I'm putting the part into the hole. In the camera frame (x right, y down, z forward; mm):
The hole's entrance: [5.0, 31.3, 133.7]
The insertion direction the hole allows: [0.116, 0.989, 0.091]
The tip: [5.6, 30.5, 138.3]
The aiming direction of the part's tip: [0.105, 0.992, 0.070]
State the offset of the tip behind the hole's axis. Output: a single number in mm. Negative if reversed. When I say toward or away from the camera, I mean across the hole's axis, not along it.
+5

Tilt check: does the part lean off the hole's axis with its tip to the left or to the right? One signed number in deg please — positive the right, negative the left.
-1

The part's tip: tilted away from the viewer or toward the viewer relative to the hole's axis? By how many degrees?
Toward, 1 deg

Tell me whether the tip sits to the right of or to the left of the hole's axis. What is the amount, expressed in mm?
Right, 1 mm
